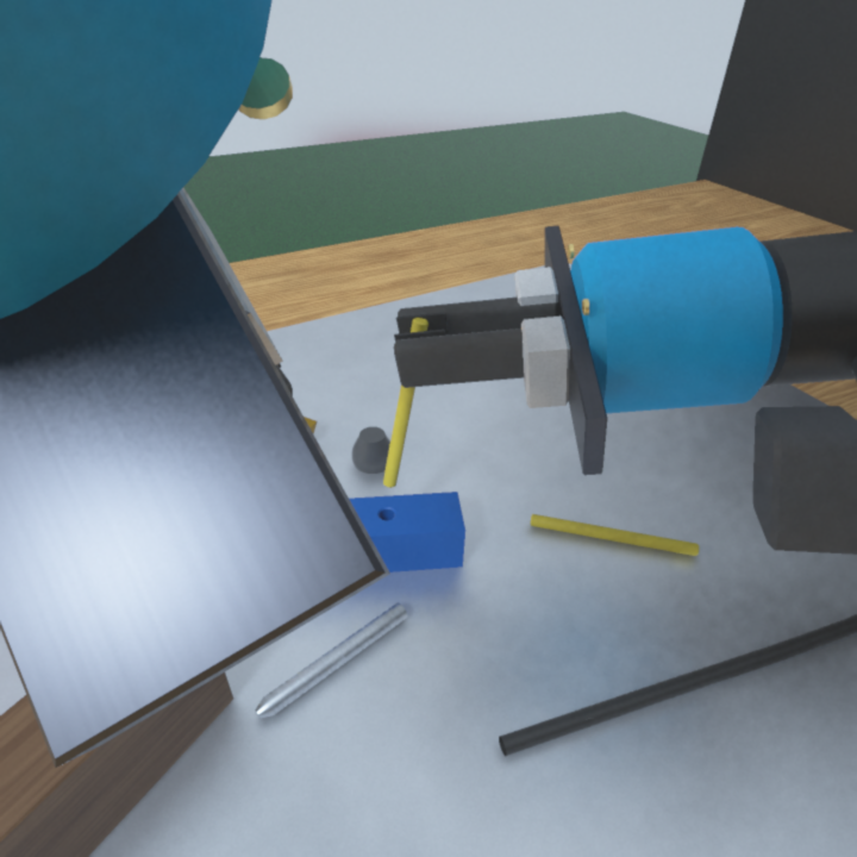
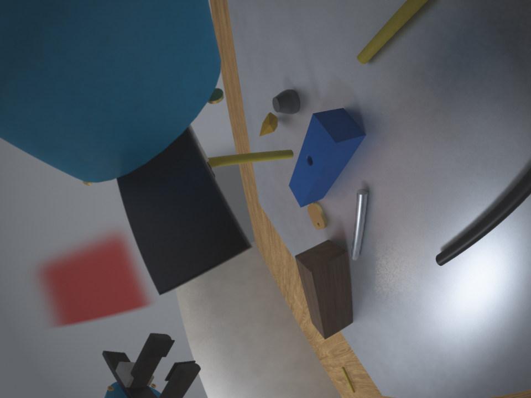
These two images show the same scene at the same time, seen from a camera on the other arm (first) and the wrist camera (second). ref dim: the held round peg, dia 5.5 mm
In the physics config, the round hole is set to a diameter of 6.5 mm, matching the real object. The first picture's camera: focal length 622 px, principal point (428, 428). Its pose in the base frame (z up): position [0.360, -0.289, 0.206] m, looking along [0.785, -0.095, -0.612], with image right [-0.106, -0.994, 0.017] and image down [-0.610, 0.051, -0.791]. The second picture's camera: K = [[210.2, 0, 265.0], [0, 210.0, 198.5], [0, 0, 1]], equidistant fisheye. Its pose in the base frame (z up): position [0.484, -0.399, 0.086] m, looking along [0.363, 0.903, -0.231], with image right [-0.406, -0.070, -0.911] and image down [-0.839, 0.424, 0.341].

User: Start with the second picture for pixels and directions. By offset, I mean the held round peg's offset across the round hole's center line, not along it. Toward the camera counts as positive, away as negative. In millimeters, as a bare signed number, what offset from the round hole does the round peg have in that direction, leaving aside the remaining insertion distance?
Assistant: -2.2
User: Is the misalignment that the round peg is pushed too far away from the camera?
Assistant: Yes
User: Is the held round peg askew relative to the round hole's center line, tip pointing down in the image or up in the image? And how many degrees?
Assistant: down, 11°
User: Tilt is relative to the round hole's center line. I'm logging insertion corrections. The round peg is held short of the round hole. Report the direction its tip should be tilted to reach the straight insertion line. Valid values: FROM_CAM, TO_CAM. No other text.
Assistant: TO_CAM
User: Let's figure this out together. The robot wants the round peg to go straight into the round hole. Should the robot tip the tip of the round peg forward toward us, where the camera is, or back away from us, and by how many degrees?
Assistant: Forward toward us, 6 degrees.
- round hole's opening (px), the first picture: (386, 513)
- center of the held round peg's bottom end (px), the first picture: (389, 484)
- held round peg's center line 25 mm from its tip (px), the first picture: (399, 433)
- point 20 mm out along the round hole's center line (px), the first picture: (385, 477)
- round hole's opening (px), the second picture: (309, 160)
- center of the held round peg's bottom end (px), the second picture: (291, 153)
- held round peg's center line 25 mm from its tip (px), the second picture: (253, 157)
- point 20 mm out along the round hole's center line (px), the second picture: (281, 169)
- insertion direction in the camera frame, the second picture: [0.91, -0.34, 0.23]
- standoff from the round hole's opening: 9.3 mm
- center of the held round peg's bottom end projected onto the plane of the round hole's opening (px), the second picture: (304, 150)
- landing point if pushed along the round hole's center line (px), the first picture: (390, 501)
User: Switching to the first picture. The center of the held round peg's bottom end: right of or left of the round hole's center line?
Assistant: right
